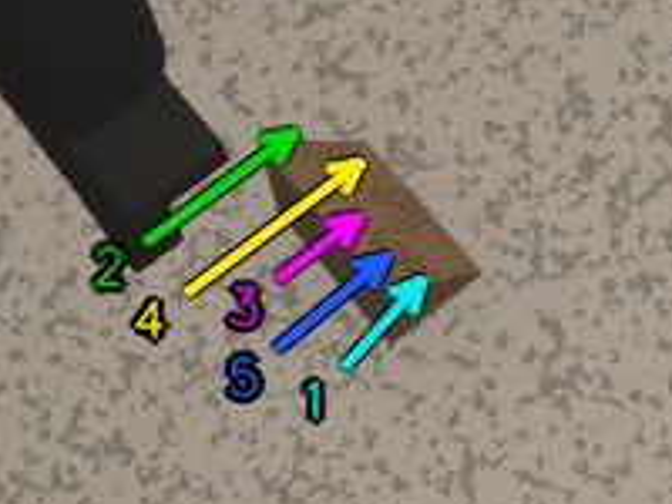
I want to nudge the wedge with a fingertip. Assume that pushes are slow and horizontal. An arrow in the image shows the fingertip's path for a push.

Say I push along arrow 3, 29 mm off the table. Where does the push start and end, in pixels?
From (279, 277) to (358, 217)

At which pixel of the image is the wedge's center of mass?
(363, 233)

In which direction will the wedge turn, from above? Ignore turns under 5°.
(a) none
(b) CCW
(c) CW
a
